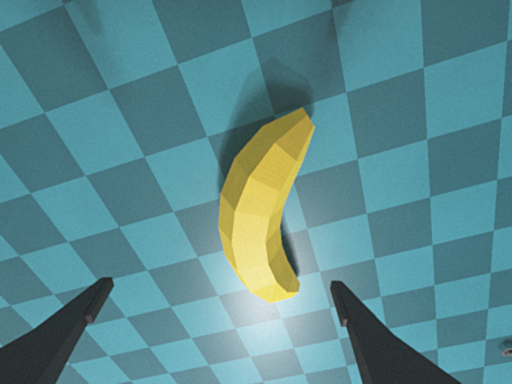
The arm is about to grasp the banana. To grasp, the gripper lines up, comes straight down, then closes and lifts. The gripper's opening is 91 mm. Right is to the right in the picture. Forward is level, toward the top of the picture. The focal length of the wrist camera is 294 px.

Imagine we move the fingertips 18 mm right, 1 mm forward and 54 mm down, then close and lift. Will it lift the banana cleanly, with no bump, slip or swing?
Yes

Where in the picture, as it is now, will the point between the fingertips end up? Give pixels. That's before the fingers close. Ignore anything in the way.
(263, 211)

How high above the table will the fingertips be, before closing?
10 mm
